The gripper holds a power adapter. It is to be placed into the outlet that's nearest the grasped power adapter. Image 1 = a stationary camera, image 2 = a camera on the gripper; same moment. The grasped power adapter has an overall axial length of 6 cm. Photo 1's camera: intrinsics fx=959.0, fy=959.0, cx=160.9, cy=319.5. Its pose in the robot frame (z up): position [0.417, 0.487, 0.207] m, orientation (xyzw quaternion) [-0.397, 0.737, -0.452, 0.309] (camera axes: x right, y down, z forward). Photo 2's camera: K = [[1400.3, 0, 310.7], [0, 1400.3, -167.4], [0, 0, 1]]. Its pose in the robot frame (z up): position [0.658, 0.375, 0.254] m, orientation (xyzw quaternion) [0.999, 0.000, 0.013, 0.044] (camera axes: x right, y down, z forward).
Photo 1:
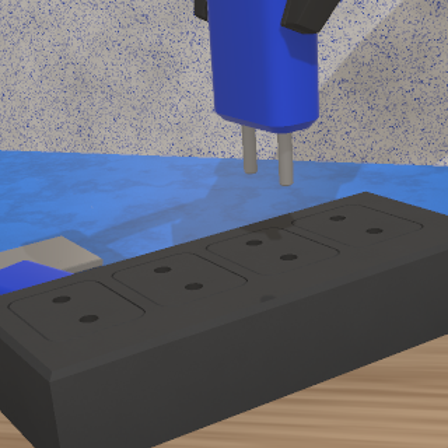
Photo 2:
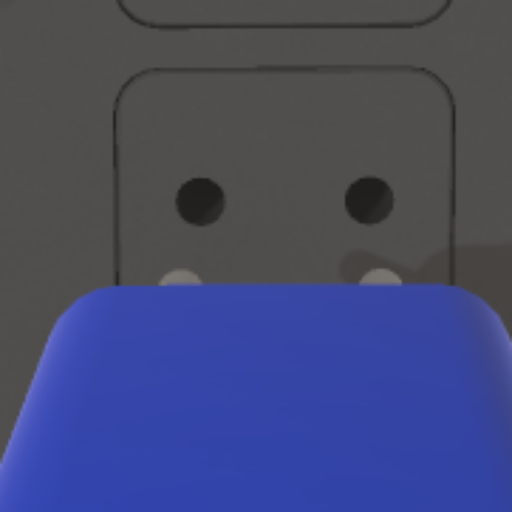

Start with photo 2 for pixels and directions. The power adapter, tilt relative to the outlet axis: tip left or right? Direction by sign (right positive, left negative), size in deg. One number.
1

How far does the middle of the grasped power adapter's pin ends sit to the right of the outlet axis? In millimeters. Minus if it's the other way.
-1

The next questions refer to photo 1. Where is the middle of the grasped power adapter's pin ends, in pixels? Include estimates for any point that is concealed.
(268, 178)

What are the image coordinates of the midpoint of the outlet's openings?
(270, 250)

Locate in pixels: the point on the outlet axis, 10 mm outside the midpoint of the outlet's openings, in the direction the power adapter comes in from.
(269, 220)

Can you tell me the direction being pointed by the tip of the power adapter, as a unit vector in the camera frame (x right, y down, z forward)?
[0.09, 0.91, 0.41]

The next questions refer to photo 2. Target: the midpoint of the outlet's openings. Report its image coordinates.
(285, 201)

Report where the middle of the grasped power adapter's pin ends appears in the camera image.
(280, 289)

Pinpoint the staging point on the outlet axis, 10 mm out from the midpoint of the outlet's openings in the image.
(285, 234)

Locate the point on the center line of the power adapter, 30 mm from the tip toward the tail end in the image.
(278, 455)

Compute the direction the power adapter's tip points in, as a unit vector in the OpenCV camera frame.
[-0.02, -0.09, 1.00]

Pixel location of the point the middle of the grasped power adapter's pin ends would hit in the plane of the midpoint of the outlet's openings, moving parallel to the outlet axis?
(280, 201)

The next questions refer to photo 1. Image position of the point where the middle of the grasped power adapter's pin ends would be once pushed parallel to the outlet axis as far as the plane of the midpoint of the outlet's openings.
(272, 250)
